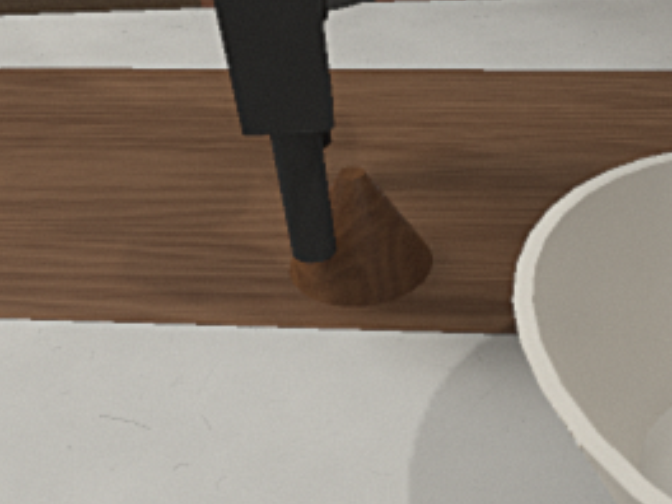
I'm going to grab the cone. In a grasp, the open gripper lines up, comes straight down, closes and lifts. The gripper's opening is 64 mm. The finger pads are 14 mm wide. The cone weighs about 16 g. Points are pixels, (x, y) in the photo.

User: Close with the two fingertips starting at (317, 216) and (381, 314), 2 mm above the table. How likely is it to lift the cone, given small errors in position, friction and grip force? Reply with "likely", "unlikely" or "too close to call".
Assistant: too close to call
